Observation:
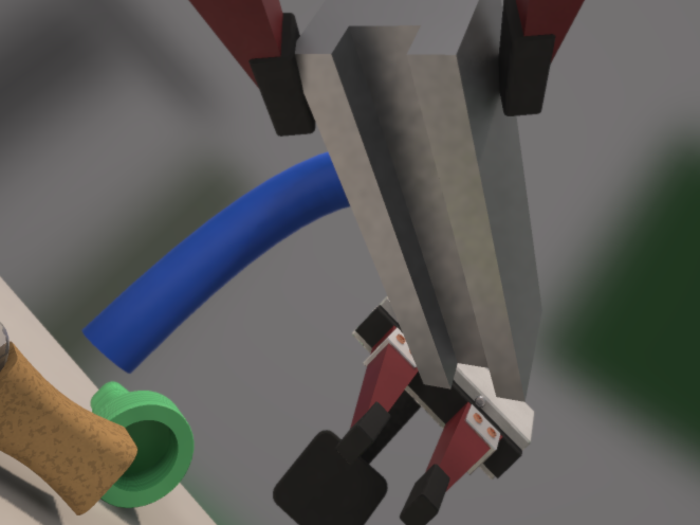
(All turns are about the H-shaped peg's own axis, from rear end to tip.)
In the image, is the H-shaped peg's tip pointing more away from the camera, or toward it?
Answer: Away

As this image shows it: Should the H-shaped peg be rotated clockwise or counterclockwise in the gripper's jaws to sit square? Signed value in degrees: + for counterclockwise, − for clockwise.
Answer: 21

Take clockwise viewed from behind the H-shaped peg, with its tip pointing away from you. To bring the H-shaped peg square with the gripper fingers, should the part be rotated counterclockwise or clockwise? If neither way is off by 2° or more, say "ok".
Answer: Counterclockwise
